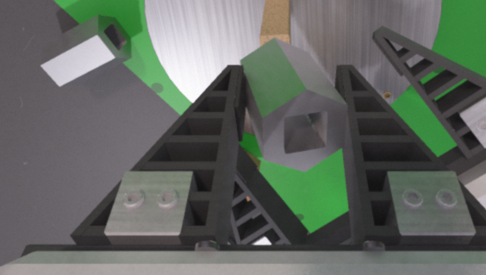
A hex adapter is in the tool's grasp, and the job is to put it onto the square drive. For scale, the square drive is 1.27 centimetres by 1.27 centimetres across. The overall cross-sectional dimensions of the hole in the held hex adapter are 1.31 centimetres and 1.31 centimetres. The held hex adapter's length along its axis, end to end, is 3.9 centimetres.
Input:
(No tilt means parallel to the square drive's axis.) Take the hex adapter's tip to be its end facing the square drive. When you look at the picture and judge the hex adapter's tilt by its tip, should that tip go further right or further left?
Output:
The tip should go further right.

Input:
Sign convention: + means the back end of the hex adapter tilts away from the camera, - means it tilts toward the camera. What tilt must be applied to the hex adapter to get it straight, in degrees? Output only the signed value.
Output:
+2

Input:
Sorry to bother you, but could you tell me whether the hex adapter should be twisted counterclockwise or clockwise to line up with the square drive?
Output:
Counterclockwise

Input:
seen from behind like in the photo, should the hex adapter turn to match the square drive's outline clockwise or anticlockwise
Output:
anticlockwise

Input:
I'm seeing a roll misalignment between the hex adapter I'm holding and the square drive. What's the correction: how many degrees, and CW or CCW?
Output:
4° CCW

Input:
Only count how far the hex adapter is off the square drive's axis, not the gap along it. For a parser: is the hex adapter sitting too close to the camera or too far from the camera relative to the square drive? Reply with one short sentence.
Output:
It is too close to the camera.
